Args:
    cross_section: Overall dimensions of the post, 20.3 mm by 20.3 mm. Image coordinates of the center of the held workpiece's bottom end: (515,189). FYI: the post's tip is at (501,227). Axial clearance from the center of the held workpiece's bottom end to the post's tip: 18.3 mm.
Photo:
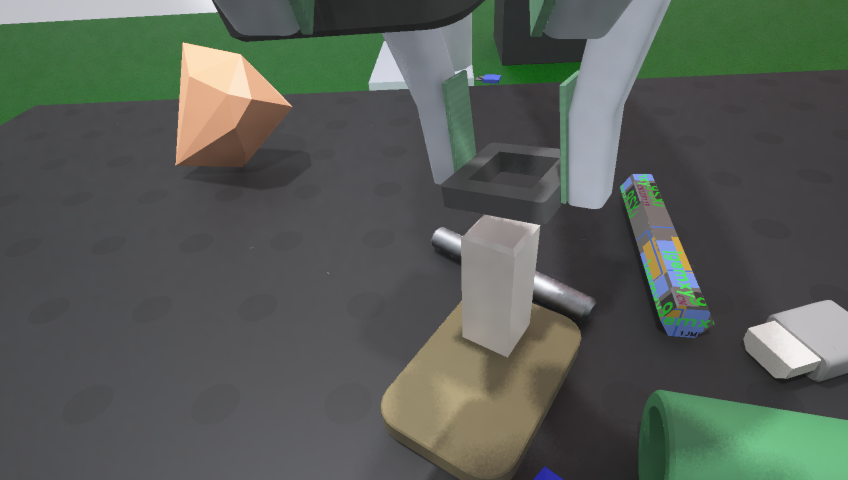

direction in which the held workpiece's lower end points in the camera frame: [0.16, 0.83, 0.54]
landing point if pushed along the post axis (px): (512,236)
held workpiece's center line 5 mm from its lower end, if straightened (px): (516,175)
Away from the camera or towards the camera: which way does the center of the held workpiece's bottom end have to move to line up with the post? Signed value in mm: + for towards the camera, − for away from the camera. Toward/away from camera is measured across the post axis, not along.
-5
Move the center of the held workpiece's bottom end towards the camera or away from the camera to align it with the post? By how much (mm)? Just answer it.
away, 5 mm
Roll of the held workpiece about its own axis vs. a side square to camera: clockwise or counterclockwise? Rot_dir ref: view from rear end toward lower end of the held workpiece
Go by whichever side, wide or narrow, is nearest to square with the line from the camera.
clockwise
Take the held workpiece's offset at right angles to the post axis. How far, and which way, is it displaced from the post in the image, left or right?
4 mm right
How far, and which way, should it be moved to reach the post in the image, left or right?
4 mm left
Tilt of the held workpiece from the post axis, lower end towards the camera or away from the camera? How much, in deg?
towards, 3 degrees
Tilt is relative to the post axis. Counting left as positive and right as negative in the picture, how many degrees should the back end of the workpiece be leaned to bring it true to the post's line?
-7°
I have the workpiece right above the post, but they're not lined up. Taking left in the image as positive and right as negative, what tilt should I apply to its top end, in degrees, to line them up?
-7°
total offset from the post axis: 6 mm
